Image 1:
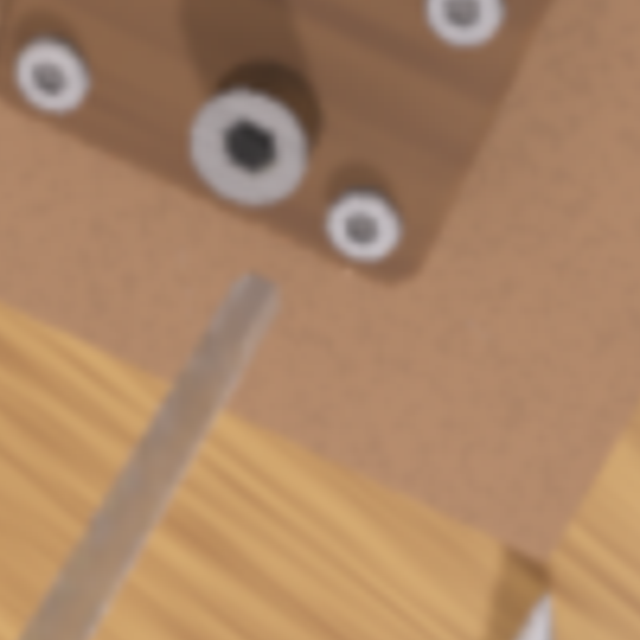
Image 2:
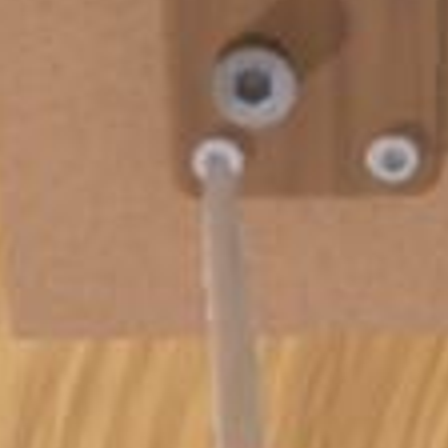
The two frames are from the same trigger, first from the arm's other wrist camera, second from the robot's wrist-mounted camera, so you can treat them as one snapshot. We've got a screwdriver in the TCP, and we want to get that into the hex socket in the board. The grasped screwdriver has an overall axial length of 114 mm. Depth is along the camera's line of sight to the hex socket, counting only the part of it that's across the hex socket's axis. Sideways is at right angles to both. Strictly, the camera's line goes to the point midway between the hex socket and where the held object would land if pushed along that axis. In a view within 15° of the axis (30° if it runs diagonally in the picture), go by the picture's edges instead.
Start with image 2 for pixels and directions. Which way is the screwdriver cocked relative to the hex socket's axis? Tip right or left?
Left

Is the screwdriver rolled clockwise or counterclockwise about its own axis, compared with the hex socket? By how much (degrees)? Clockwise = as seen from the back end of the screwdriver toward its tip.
Unclear from this view: somewhere between 9° clockwise and 20° counterclockwise. A closer look or another angle would help.

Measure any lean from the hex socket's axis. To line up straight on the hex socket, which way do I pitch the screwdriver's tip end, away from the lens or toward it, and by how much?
Toward the lens, 2°

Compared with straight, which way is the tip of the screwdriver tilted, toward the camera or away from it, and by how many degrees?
Away from the camera, 2°

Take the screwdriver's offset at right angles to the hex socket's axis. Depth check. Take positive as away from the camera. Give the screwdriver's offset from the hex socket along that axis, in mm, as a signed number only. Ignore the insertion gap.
+5.5

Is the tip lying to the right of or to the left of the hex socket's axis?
Left
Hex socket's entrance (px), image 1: (248, 149)
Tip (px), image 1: (257, 294)
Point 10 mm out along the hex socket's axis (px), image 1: (211, 215)
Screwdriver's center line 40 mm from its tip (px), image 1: (85, 586)
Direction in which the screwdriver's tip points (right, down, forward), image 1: [0.28, -0.62, 0.73]
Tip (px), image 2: (219, 177)
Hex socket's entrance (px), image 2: (253, 88)
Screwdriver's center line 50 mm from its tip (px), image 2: (239, 427)
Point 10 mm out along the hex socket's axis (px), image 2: (252, 123)
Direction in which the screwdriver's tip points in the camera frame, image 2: [-0.06, -0.44, 0.89]
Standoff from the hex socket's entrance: 11.3 mm
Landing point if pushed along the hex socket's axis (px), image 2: (222, 135)
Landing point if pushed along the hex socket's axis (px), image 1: (296, 217)
